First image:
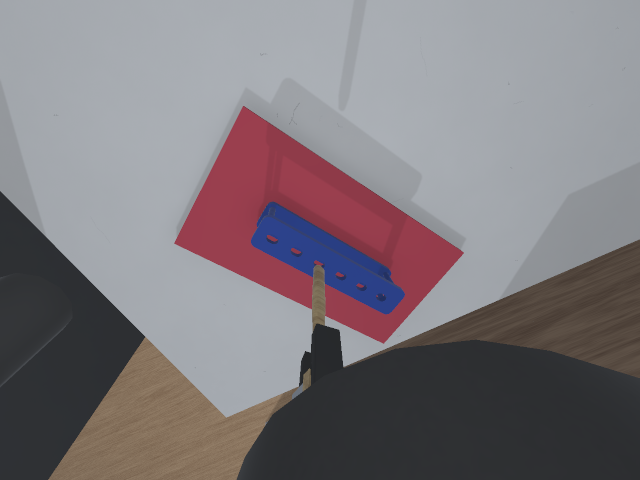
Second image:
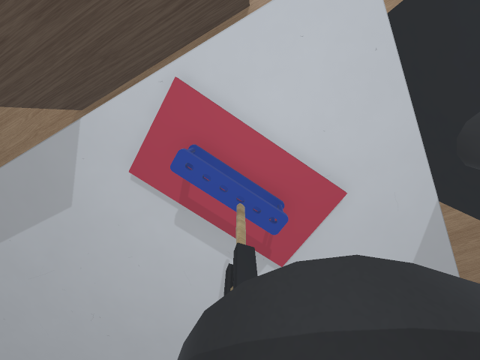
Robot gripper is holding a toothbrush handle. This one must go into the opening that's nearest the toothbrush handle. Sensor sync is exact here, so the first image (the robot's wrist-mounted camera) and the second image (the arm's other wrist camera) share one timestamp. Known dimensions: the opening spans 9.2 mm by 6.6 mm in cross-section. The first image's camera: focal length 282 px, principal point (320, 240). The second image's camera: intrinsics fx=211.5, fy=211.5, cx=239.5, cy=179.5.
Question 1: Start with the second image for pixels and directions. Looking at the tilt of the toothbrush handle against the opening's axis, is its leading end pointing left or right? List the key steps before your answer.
Leading end at (240, 205)
50 mm back along its center line: (240, 235)
If it were straight, that would be at (235, 231)
The difference has a component of 6.5 px right
At about 1.33 px/mm, that's 6.5 / 1.33 = 4.9 mm
Its rear end leans asin(4.9 / 50) = 6° that way, so its leading end points left
Answer: left

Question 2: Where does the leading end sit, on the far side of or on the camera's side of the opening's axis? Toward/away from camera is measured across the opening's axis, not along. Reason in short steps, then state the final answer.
The second image: leading end at (240, 205), opening at (240, 199)
The first image: leading end at (318, 267), opening at (319, 264)
Let g be the gap along the axis, d the offset away from the second image's camera, and s the offset to the right in the second image
s ≈ 1.5 mm
In the second image it looks 5.3 mm out along the axis: 0.38 g + 0.93 d - 0.01 s = 5.3
In the first image it looks 2.2 mm out along the axis: 0.48 g - 0.82 d - 0.31 s = 2.2
Solving: g = 9.0 mm, d = 2.0 mm
Answer: far side

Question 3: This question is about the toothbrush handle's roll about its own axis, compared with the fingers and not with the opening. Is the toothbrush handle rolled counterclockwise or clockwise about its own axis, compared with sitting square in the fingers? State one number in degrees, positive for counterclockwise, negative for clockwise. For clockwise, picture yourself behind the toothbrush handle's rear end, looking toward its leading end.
-17

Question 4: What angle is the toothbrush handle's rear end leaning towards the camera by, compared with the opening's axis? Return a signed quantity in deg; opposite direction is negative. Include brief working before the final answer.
If it were straight, the toothbrush handle would be seen about 24° from end-on
It's seen about 27° from end-on
Its rear end leans 27 - 24 = 3° away from the camera, so its leading end points towards the camera
Answer: -3
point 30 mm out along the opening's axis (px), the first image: (323, 285)
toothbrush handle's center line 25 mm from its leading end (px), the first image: (318, 284)
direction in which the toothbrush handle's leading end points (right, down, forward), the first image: [0.00, -0.34, 0.94]
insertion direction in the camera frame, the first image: [-0.09, -0.39, 0.92]
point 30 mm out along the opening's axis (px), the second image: (237, 212)
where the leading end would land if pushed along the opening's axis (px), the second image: (241, 201)
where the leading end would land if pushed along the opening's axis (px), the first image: (317, 261)
